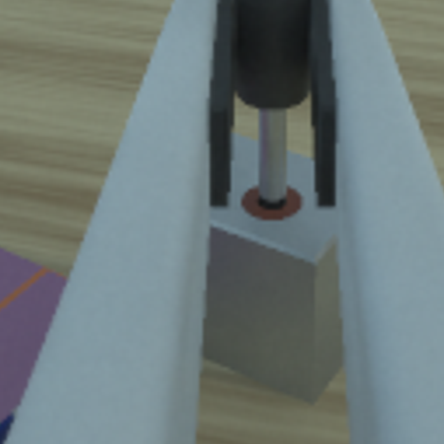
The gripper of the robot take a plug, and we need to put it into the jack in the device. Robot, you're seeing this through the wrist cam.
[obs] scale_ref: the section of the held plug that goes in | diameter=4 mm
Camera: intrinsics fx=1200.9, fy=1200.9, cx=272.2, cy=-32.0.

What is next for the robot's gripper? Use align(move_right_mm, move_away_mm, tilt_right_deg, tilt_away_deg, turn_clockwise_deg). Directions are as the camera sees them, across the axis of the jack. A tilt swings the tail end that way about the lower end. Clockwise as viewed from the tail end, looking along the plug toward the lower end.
align(-0.1, 0.0, 0, 0, 0)
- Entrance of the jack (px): (272, 201)
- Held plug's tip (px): (272, 196)
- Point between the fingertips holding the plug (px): (272, 14)
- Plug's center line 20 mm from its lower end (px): (272, 79)
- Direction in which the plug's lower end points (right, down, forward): [0.00, 0.91, 0.41]
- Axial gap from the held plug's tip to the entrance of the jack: 1.0 mm
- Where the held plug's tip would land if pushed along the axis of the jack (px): (272, 201)
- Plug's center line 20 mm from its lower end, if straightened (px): (272, 79)
